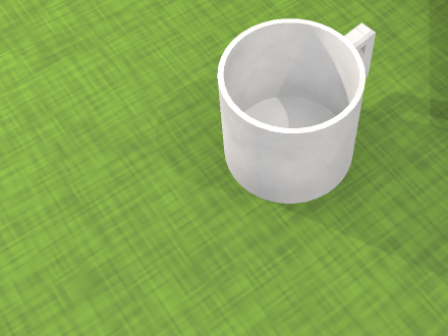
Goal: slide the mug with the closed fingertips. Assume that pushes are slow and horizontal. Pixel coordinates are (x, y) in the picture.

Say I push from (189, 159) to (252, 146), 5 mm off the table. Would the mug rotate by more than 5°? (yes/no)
no
